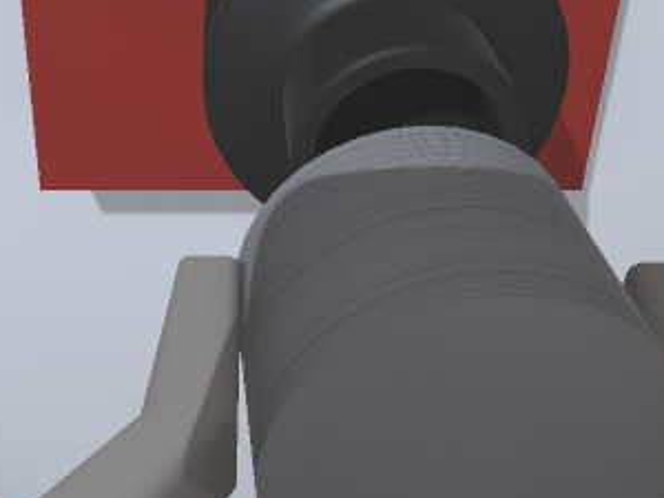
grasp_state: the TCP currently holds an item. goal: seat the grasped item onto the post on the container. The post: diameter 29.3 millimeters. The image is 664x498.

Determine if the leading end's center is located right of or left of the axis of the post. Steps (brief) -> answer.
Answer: Leading end at (406, 277), post at (412, 161)
Gap along the axis ≈ 21.5 mm
Pushed straight on, it lands at (378, 177)
Its miss has a component of 37.1 px left
Scale that way ≈ 8.36 px/mm
Offset = 37.1 / 8.36 = 4.4 mm
Answer: left

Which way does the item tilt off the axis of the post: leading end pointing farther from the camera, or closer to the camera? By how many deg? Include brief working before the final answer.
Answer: If it were straight, the item would be seen about 36° from end-on
It's seen about 38° from end-on
Its rear end leans 38 - 36 = 2° farther from the camera, so its leading end points closer to the camera
Answer: 2° closer
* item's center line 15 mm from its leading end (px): (440, 375)
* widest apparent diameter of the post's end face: 236 px
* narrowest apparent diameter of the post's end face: 202 px
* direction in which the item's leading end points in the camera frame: [-0.09, -0.53, 0.85]
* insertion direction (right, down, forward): [-0.04, -0.50, 0.87]
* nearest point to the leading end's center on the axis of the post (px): (446, 259)
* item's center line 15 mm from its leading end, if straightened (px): (432, 372)
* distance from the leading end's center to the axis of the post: 4.5 mm
